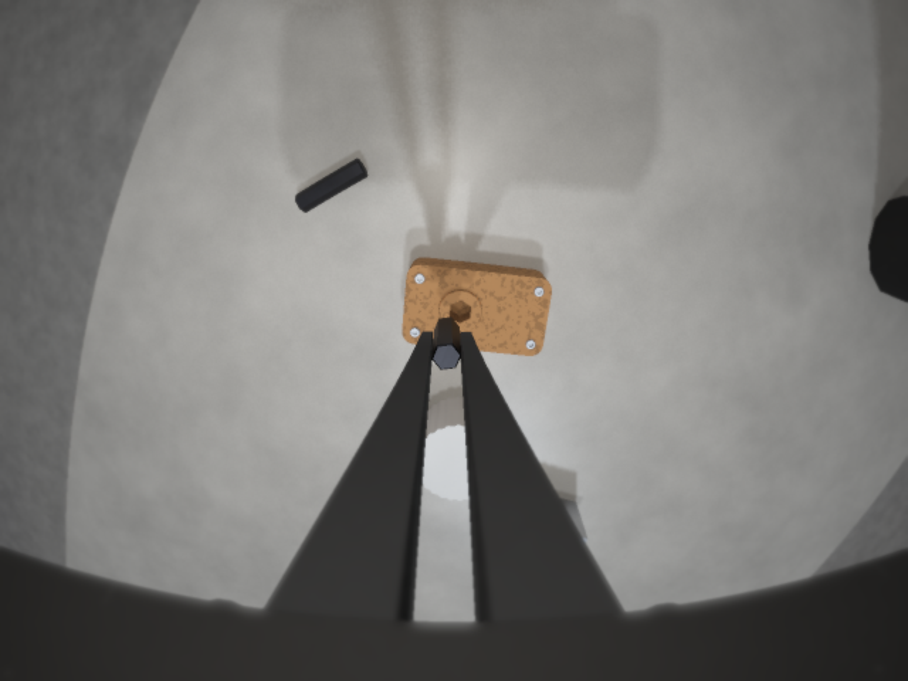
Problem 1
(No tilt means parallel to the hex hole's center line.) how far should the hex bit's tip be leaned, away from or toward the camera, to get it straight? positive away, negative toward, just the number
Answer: -2.0°
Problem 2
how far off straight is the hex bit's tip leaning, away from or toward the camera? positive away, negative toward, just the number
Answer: +2.0°
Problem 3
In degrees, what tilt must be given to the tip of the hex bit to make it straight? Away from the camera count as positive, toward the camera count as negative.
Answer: -2.0°
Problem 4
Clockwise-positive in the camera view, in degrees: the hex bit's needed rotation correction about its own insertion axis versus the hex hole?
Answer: -16.1°
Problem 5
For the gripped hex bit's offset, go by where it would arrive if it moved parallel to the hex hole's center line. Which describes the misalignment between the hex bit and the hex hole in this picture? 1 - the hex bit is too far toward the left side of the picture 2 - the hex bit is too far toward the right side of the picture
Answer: 1
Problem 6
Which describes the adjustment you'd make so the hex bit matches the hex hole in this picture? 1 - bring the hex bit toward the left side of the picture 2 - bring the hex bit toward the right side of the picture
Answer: 2
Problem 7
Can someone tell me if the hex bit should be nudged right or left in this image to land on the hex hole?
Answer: It should be nudged right.
